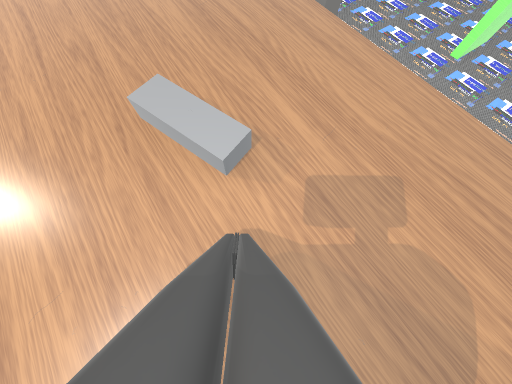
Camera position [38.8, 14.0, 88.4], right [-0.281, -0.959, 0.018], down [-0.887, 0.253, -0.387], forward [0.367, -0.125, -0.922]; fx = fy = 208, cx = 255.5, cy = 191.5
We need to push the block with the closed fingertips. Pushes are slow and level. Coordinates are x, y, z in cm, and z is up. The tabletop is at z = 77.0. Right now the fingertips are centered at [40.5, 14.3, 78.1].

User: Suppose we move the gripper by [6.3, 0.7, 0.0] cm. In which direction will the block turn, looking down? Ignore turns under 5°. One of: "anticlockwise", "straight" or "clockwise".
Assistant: anticlockwise
